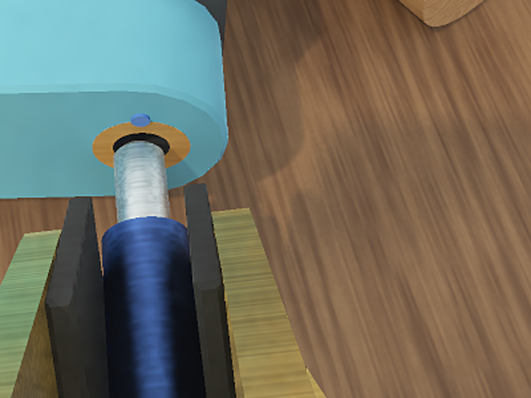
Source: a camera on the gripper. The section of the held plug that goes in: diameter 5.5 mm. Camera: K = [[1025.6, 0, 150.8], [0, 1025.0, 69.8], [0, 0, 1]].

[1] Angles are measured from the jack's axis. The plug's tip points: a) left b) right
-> a
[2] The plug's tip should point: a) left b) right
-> b
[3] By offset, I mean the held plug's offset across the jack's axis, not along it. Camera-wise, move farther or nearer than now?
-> Farther
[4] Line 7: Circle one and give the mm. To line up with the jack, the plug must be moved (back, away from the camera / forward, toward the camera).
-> Back, away from the camera, 1.3 mm
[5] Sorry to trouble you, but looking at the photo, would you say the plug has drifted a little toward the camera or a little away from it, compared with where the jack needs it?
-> toward
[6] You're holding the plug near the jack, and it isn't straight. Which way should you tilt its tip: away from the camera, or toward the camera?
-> toward
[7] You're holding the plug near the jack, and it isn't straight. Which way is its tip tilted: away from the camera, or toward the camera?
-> away
